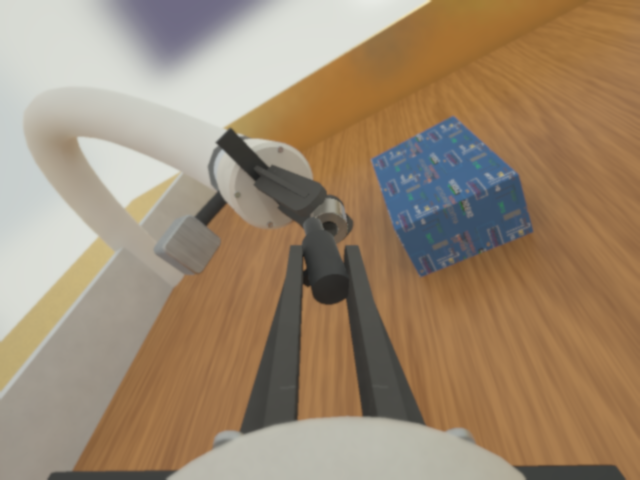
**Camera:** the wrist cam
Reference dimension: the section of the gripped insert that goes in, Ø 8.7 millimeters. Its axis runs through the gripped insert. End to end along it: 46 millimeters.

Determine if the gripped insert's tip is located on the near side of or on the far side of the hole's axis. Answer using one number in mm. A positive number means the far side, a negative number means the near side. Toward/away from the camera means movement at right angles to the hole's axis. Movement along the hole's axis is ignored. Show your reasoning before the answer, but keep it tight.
Leading end at (312, 224), hole at (328, 229)
Gap along the axis ≈ 1.6 mm
Pushed straight in, it lands at (312, 223)
Its miss has a component of 6.5 px to the near side
Scale that way ≈ 1.9 px/mm
Offset = 6.5 / 1.9 = 3.4 mm
Final answer: -3.4
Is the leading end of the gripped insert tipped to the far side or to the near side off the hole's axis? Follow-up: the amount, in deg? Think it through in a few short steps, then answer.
Leading end at (312, 224)
30 mm back along its center line: (323, 262)
If it were straight, that would be at (311, 257)
The difference has a component of 5.9 px to the far side
At about 2.17 px/mm, that's 5.9 / 2.17 = 2.7 mm
Its rear end leans asin(2.7 / 30) = 5° that way, so its leading end points to the near side
Final answer: Near side, 5°
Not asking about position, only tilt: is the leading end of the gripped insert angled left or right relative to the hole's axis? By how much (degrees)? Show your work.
Leading end at (312, 224)
30 mm back along its center line: (323, 262)
If it were straight, that would be at (311, 257)
The difference has a component of 12.6 px right
At about 2.53 px/mm, that's 12.6 / 2.53 = 5.0 mm
Its rear end leans asin(5.0 / 30) = 10° that way, so its leading end points left
Final answer: Left, 10°
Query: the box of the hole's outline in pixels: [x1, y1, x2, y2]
[319, 221, 338, 238]
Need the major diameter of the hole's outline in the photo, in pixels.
19 px
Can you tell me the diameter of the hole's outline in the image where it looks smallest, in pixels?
17 px
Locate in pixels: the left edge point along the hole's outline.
(319, 229)
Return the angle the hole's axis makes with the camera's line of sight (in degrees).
26°
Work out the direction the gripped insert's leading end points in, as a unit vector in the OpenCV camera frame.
[-0.17, -0.54, 0.82]
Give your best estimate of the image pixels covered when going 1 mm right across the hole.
2.1
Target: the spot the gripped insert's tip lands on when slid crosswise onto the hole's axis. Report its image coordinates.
(328, 231)
